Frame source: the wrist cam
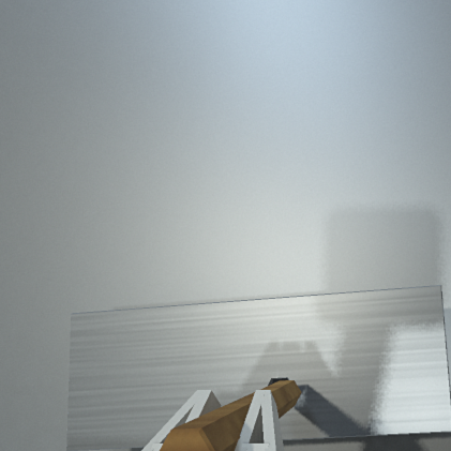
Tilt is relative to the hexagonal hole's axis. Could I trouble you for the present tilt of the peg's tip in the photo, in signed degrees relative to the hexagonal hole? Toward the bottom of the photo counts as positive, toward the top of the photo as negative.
-3.4°

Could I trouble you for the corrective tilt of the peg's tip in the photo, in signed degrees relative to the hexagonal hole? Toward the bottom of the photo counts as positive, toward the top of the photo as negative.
+3.4°

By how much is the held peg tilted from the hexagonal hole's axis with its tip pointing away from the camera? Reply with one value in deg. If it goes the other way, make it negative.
3.5

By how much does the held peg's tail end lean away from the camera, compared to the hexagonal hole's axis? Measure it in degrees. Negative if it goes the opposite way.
-3.5

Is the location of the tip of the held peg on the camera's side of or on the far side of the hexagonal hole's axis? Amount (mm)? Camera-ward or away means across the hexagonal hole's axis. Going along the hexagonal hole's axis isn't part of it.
4 mm to the camera's side

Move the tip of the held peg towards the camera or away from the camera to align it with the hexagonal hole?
away
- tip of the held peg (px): (287, 393)
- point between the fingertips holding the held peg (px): (238, 397)
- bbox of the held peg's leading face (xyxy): [273, 380, 301, 406]
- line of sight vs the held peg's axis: 15.4°
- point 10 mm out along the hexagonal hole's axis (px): (268, 396)
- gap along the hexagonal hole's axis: 6 mm
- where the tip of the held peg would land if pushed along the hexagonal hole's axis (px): (294, 390)
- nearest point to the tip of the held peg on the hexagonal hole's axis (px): (272, 394)
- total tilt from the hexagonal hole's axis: 4.9°
